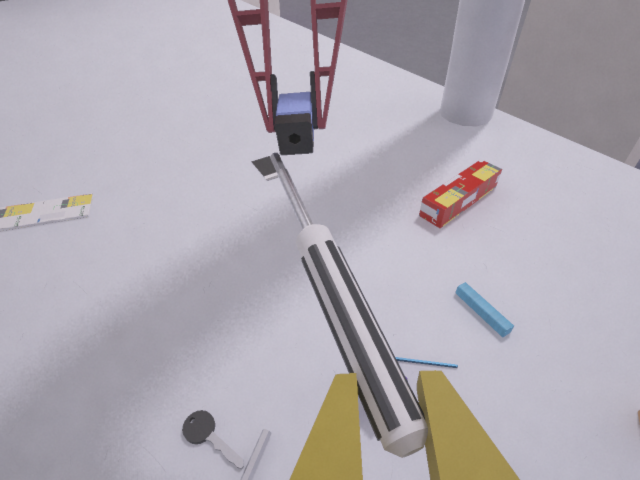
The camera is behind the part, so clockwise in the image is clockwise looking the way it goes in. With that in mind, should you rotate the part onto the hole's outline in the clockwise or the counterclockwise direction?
Rotate it in the clockwise direction.

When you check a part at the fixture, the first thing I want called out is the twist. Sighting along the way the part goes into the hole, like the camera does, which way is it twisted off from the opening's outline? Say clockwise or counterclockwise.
counterclockwise

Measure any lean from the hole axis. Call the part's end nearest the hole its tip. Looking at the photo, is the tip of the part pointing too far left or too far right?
It's pointing too far left.

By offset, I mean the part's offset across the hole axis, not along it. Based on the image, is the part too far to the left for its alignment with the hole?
Yes

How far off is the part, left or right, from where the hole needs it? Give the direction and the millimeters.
7 mm left

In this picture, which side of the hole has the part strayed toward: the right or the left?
It has strayed toward the left.

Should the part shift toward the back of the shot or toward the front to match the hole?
Toward the front

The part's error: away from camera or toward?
Away from the camera.
